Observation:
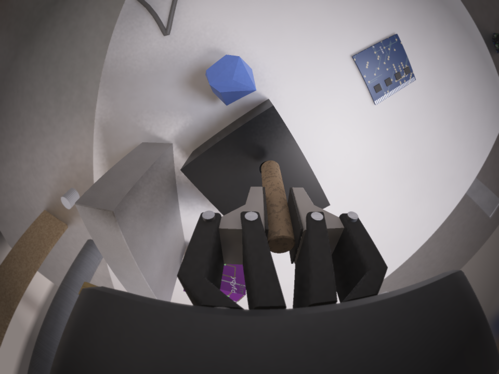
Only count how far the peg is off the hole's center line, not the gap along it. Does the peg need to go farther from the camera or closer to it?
Farther from the camera, by 7.2 mm.
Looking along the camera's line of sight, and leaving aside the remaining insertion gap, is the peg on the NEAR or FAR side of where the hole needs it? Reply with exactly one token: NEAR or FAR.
NEAR
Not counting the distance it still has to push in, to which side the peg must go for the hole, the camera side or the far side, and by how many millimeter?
To the far side, 7.2 mm.
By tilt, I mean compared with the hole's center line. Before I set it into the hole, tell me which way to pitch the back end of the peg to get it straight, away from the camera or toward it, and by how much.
Toward the camera by 3.1°
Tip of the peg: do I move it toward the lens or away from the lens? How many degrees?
Away from the lens, 3.1°
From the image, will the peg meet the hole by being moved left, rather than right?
Yes
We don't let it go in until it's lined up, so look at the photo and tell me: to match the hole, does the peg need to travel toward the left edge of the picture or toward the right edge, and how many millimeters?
Toward the left edge, 1.5 mm
